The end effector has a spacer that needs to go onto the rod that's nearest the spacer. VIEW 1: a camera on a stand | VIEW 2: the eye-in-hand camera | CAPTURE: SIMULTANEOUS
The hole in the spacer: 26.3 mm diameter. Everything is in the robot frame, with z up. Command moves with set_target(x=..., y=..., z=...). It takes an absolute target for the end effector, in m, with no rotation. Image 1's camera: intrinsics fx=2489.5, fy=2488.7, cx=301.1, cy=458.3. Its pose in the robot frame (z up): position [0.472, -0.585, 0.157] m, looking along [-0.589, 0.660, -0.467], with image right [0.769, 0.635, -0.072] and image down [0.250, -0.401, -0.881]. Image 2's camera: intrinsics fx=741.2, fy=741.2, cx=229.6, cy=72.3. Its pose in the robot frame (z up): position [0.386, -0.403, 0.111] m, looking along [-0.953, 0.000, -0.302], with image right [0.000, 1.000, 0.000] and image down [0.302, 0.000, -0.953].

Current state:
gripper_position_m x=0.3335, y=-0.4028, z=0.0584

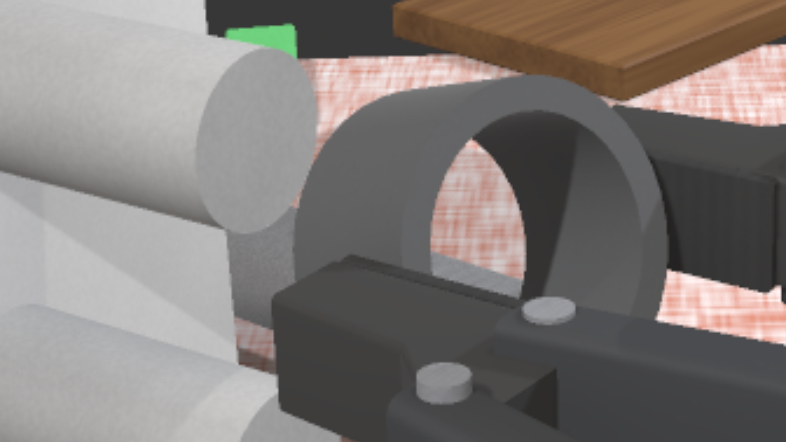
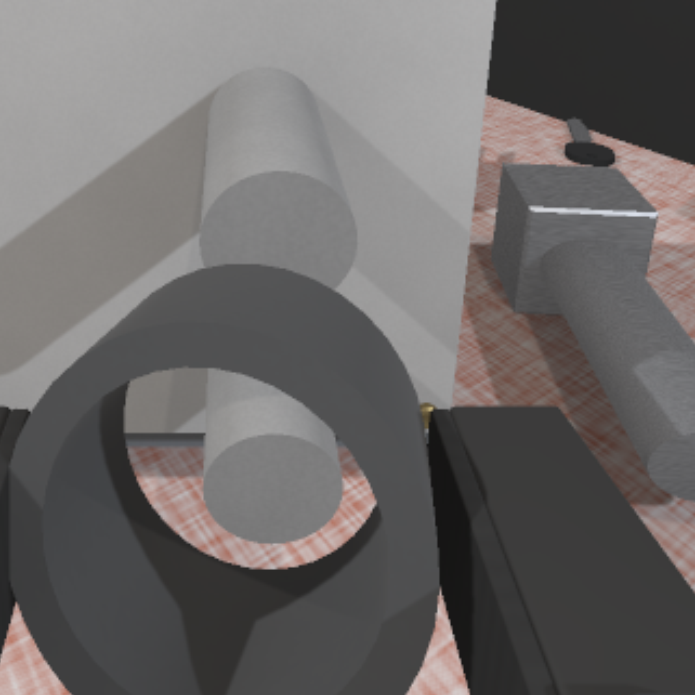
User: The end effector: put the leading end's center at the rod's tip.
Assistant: set_target(x=0.3081, y=-0.3987, z=0.0643)

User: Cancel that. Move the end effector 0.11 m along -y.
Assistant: set_target(x=0.3335, y=-0.5128, z=0.0584)
